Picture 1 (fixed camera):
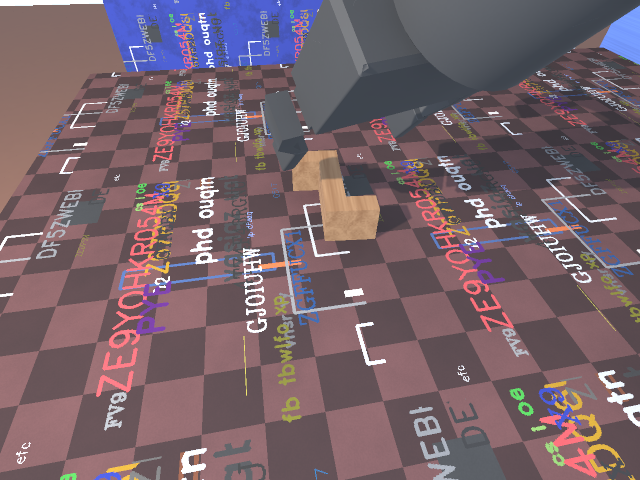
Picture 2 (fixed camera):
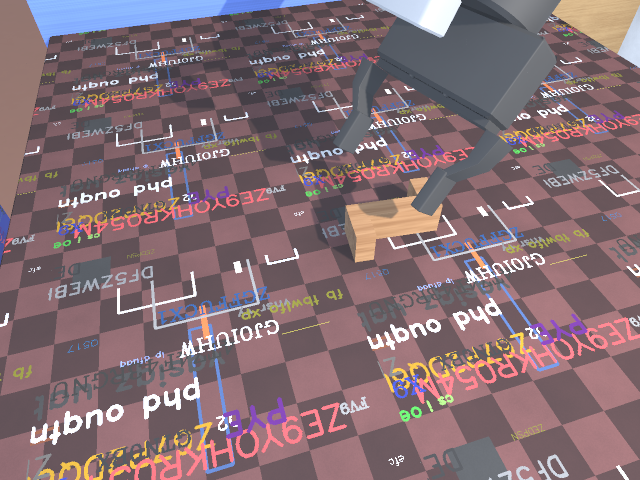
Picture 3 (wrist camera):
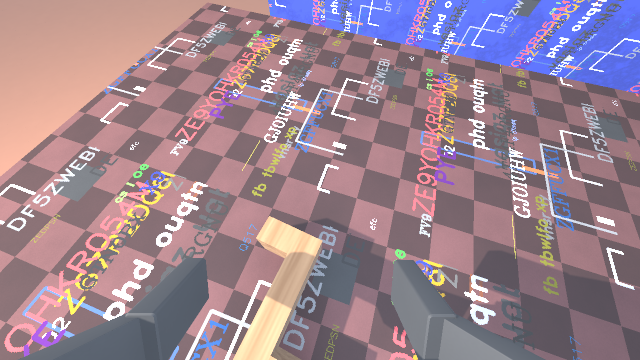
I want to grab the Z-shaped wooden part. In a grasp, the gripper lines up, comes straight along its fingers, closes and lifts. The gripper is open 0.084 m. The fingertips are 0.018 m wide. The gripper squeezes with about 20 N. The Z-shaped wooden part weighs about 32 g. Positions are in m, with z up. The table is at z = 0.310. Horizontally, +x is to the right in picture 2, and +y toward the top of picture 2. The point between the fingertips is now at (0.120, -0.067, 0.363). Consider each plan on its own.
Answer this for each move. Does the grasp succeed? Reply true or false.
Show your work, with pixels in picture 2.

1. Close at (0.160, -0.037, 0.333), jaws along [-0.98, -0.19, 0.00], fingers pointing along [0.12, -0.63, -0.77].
Open fingertips: (372, 189) and (464, 176)
Their height above the table: 0.023 m
Way in: clear.
The fingers overlap it by 0.004 m from their tips.
Width at the pads: 0.015 m
Once gripped, the pads press on it head-on.
Weight: about 32 g
Center of mass: (392, 218)
The pads can hold that.
Answer: true

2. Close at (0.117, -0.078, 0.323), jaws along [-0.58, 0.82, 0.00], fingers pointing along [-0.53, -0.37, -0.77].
Open fingertips: (342, 197) and (407, 255)
Their height above the table: 0.013 m
Way in: clear.
The fingers overlap it by 0.028 m from their tips.
Width at the pads: 0.030 m
Once gripped, the pads press on it about 10° from head-on.
Weight: about 32 g
Center of mass: (392, 218)
The pads can hold that.
Answer: true

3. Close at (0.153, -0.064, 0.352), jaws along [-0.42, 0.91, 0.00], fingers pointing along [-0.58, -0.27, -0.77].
Open fingertips: (392, 157) and (451, 219)
Their height above the table: 0.042 m
Way in: clear.
Between the pads: nothing. They close 0.010 m short of it.
Answer: false

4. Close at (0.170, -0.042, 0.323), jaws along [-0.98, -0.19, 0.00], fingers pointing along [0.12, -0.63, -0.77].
Open fingertips: (383, 202) and (475, 189)
Their height above the table: 0.013 m
Way in: clear.
The fingers overlap it by 0.016 m from their tips.
Width at the pads: 0.016 m
Once gripped, the pads press on it head-on.
Weight: about 32 g
Center of mass: (392, 218)
The pads can hold that.
Answer: true

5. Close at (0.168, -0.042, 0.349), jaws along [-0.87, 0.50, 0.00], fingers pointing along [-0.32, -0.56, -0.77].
Open fingertips: (386, 156) and (482, 187)
Their height above the table: 0.039 m
Way in: clear.
Between the pads: nothing. They close 0.006 m short of it.
Answer: false
